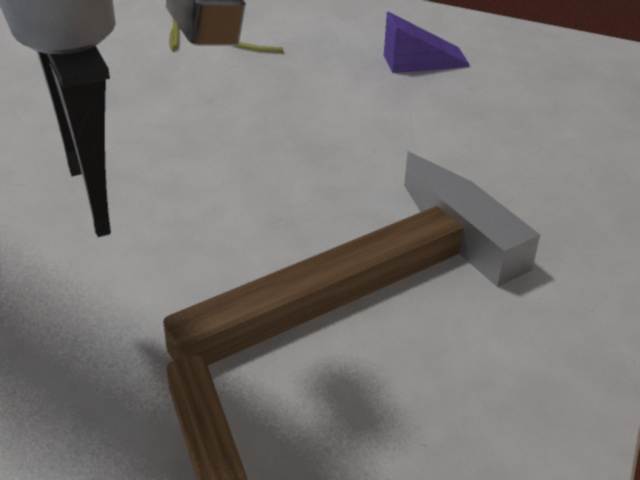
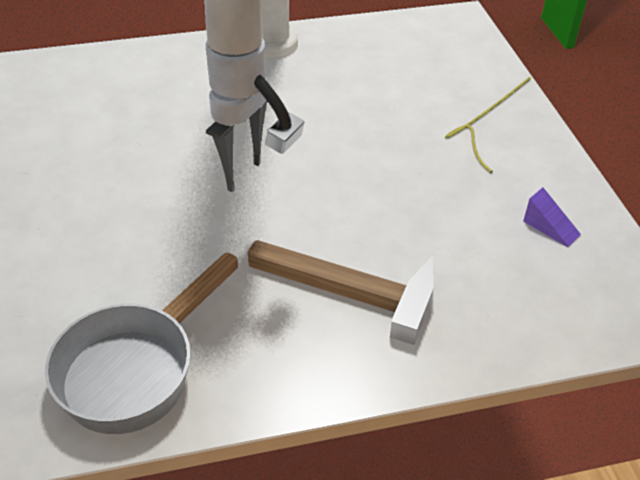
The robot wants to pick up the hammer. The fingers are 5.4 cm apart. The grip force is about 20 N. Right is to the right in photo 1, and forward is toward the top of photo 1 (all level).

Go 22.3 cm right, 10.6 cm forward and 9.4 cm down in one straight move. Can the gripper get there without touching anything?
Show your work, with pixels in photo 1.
Path of the gripper's tip: [89, 202] to [454, 221]
Height above the table: 10.5 cm to 1.2 cm
After 25.2 cm, a finger hits the hammer at [427, 179].
Answer: No.
